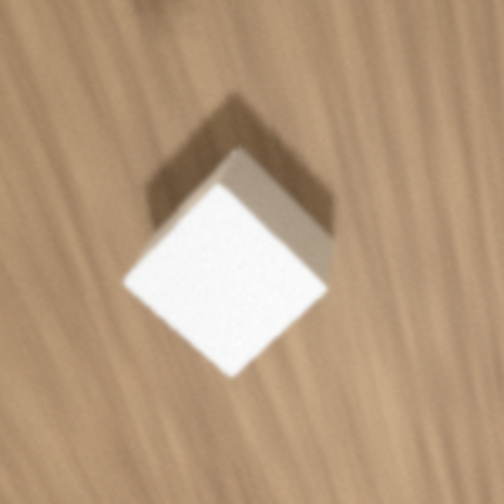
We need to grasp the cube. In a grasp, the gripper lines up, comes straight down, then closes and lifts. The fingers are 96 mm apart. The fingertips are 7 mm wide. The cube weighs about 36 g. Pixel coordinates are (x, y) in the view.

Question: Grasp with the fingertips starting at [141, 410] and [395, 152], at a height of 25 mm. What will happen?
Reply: It's held firmly, and lifts cleanly.
